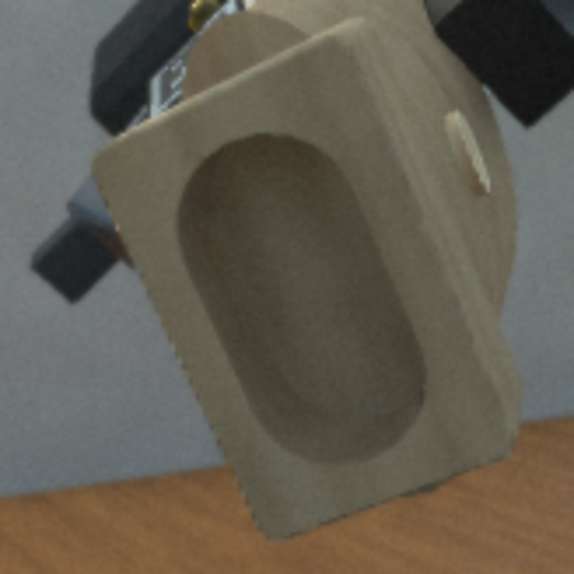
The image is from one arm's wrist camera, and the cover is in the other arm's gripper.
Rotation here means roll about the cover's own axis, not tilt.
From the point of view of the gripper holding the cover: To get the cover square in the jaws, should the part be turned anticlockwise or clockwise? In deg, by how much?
clockwise, 18°
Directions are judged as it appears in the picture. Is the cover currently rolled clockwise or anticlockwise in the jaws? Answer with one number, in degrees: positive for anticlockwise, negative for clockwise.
-18
